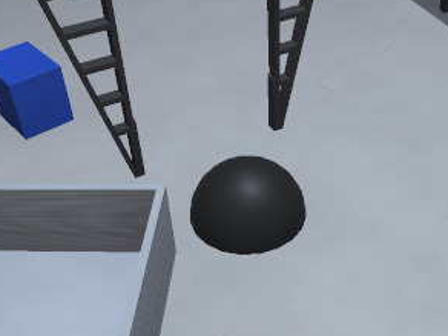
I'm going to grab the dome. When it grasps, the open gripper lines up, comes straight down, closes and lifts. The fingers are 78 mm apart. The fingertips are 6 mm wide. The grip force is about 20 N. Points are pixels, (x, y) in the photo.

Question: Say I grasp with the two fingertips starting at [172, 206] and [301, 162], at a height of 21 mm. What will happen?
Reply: It slips out of the fingers as they lift.
